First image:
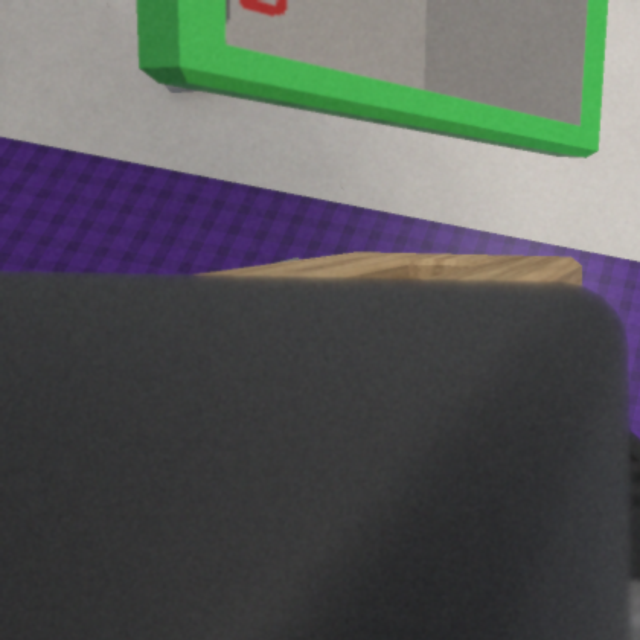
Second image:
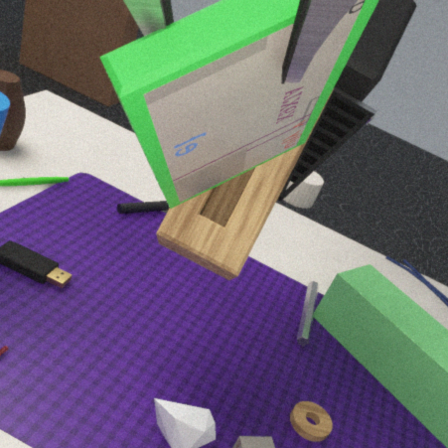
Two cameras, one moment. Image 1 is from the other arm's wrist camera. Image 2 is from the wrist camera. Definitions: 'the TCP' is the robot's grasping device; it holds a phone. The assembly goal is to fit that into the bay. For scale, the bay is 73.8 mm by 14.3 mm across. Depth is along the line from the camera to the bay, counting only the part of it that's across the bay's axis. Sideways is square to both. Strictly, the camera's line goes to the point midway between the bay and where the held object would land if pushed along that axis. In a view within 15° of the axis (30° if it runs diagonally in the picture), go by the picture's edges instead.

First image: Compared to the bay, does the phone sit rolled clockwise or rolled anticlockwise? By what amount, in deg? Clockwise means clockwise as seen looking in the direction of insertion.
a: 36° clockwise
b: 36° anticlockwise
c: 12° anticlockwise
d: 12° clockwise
a

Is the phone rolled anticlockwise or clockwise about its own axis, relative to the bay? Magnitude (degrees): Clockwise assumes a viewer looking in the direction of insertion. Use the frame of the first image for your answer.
36° clockwise

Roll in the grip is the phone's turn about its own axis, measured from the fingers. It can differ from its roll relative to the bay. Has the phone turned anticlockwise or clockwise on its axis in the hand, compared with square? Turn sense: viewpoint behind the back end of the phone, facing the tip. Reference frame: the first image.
anticlockwise

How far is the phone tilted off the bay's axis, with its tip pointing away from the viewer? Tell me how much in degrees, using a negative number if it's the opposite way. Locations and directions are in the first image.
0

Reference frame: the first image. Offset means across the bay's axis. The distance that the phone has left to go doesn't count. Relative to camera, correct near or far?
Near

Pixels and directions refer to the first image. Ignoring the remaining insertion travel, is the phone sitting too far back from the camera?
Yes.

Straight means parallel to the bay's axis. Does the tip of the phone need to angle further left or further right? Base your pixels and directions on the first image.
Further right

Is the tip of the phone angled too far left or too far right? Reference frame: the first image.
Too far left

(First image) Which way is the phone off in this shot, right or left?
It's off to the right.

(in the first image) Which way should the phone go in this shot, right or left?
It should go left.
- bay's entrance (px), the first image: (373, 276)
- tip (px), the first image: (414, 128)
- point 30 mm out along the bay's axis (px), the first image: (357, 46)
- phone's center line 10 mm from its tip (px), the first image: (416, 57)
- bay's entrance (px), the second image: (245, 157)
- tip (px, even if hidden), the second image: (233, 166)
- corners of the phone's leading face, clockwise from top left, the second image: (165, 191), (293, 129), (300, 142), (172, 205)
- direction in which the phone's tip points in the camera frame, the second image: [-0.04, 0.05, 1.00]
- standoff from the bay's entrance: 21 mm
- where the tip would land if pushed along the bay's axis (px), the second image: (228, 178)
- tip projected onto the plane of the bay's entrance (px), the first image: (422, 269)
